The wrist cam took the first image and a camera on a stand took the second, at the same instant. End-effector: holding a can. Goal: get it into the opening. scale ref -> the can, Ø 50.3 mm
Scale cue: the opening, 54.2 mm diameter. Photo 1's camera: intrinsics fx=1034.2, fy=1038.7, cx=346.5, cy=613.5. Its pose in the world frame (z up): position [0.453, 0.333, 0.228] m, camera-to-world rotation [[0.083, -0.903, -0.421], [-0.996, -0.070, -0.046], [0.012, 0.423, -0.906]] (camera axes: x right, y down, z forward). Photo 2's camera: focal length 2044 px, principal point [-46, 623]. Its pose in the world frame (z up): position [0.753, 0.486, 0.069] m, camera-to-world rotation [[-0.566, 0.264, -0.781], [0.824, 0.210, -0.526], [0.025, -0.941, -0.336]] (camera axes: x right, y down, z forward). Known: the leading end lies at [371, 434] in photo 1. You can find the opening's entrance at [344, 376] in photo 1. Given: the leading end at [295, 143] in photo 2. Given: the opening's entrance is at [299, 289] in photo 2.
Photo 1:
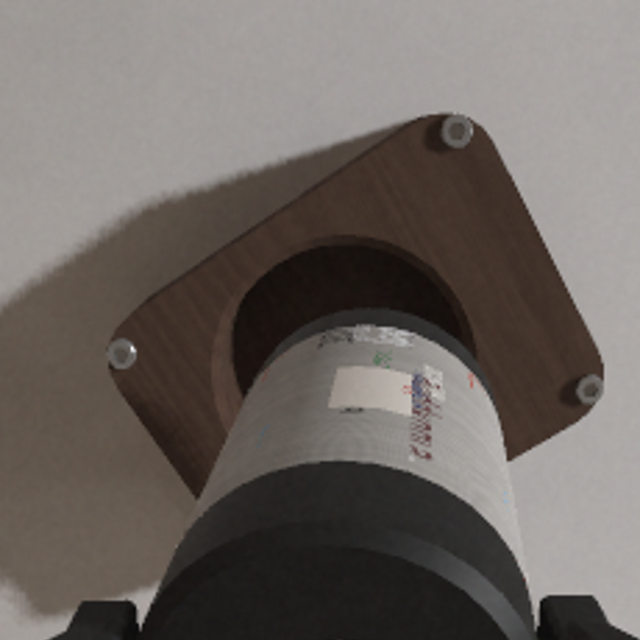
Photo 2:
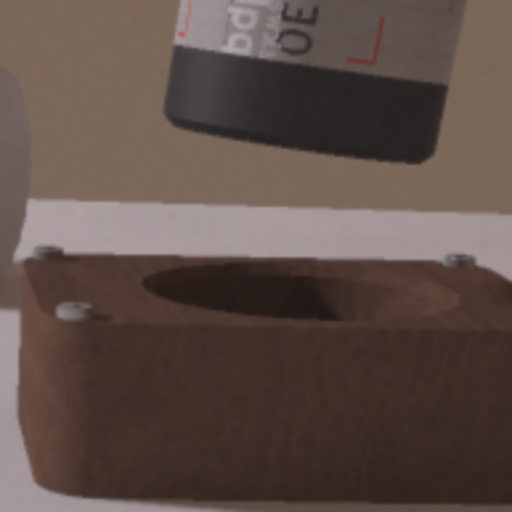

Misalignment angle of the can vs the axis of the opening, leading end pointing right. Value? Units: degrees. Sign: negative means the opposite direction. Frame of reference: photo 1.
5

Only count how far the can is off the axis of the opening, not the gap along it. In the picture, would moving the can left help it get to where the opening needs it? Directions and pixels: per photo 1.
Yes

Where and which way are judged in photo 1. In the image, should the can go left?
Yes

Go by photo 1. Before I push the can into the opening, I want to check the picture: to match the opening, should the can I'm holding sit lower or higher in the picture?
higher

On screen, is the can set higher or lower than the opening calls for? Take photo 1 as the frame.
lower

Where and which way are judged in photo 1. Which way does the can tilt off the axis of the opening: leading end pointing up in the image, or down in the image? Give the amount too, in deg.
up, 5°
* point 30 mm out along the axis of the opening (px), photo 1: [346, 410]
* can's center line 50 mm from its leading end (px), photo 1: [356, 548]
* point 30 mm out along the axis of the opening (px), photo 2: [312, 123]
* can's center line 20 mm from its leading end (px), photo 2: [316, 31]
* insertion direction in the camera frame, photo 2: [-0.03, 0.94, 0.34]
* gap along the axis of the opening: 25.6 mm
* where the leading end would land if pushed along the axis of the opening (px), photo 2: [284, 282]
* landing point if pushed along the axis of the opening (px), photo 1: [367, 403]

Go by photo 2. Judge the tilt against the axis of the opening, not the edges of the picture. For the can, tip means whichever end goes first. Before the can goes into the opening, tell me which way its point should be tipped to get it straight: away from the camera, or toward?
Away

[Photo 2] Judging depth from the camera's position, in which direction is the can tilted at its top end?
Away from the camera's position

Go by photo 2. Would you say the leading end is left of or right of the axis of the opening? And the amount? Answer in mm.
left, 2.7 mm

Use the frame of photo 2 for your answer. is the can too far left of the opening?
yes
